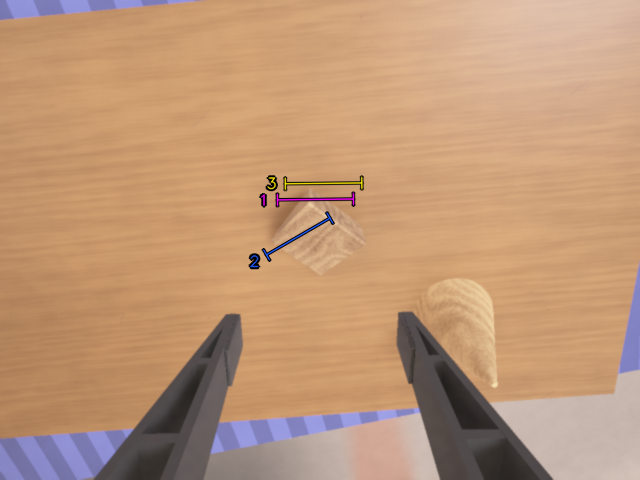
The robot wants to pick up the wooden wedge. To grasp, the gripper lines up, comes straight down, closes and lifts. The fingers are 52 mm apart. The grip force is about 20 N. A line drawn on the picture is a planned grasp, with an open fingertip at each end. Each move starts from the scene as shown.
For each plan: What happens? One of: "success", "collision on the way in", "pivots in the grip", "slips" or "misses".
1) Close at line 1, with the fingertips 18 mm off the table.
slips
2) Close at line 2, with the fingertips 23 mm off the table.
collision on the way in
